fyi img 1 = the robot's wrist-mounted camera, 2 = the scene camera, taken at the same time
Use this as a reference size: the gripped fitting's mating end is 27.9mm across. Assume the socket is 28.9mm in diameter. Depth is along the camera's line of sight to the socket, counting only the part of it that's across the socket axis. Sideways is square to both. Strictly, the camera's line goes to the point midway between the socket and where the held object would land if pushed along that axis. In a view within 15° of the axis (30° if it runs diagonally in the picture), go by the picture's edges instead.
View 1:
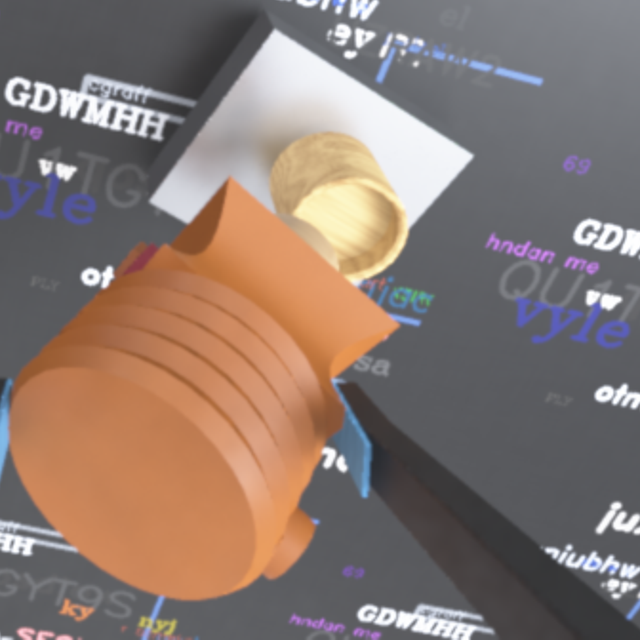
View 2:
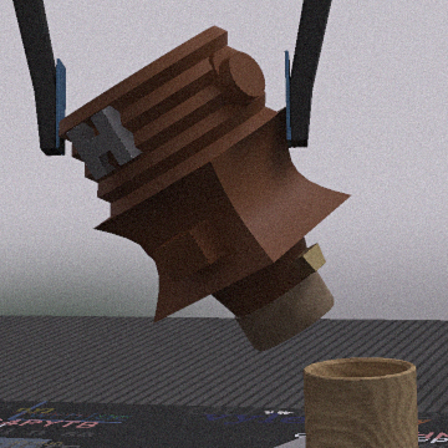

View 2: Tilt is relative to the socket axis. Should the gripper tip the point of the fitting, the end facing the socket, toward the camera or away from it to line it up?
Toward the camera
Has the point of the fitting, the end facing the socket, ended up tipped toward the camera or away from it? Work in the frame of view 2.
Away from it
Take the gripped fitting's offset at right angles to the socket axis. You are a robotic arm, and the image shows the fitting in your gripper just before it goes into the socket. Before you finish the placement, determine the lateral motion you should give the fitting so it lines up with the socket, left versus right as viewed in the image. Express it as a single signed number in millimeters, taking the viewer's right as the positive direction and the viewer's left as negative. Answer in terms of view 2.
+18.2 mm
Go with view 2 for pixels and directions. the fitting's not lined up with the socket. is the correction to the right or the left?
to the right
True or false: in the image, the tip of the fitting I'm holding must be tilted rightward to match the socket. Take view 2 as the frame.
False
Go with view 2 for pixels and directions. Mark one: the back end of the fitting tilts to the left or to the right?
left
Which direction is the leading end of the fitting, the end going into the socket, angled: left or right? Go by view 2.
right
